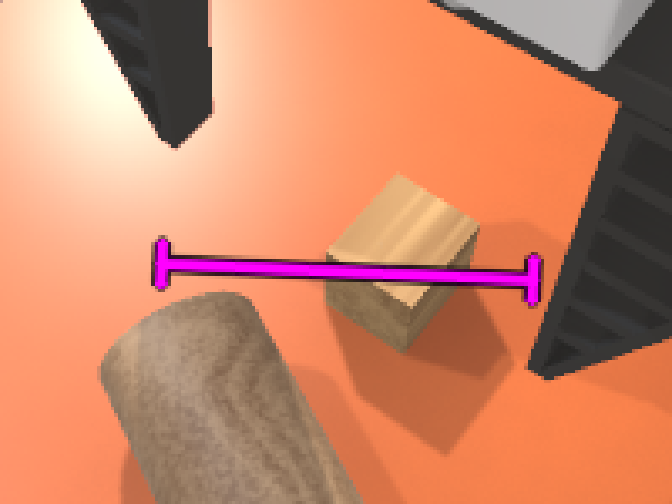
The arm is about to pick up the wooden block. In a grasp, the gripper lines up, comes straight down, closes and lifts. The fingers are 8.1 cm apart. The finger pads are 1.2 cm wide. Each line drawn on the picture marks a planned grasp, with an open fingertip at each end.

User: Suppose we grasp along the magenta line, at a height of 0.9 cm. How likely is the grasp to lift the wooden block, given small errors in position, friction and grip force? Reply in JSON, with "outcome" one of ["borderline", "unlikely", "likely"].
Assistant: {"outcome": "likely"}
